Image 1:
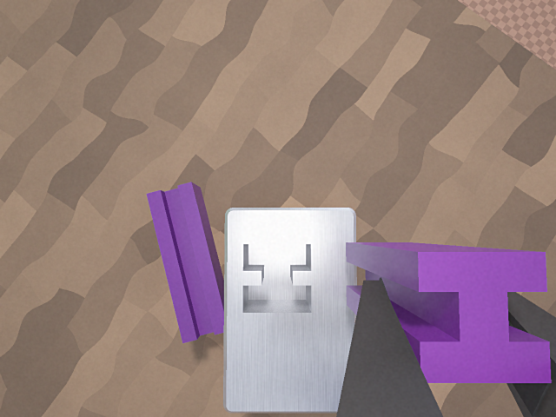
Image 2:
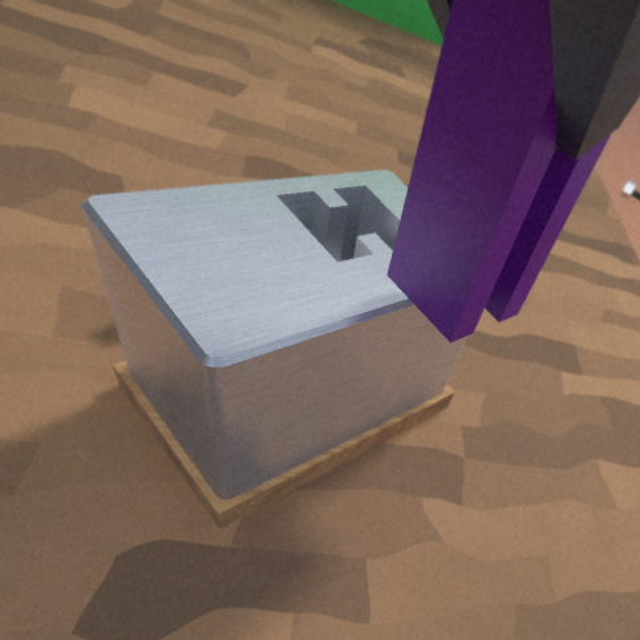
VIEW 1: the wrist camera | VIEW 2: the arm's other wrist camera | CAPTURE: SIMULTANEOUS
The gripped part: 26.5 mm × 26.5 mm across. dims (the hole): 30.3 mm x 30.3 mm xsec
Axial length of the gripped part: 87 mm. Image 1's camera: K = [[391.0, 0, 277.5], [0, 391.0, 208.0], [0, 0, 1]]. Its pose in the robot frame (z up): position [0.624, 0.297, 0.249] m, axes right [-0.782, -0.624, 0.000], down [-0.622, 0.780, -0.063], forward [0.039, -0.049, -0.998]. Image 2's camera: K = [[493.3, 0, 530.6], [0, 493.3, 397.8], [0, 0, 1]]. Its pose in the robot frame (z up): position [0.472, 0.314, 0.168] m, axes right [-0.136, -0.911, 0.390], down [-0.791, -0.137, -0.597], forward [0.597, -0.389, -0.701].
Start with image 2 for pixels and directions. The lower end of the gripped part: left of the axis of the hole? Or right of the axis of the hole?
Right
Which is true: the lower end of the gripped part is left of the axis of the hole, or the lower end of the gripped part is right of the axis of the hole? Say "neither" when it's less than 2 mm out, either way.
Right
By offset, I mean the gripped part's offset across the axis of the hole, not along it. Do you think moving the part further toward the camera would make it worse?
Yes
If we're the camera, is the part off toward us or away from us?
toward us
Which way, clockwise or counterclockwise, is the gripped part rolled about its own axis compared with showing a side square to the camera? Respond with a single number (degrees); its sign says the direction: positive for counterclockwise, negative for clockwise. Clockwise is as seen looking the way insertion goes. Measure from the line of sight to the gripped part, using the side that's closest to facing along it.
-36
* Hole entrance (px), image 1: [277, 278]
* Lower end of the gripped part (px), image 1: [377, 273]
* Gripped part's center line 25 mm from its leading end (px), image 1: [394, 280]
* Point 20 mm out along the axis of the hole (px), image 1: [277, 284]
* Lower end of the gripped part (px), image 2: [455, 295]
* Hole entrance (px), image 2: [352, 220]
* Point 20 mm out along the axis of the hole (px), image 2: [362, 158]
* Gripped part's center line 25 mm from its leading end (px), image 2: [484, 219]
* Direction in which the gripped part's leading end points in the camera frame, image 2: [-0.39, 0.60, 0.70]
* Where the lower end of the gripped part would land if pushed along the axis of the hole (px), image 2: [449, 311]
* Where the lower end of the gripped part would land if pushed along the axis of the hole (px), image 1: [373, 271]
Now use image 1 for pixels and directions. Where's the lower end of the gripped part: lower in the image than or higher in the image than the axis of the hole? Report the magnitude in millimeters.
2.7 mm higher
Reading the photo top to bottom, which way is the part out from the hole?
Toward the top
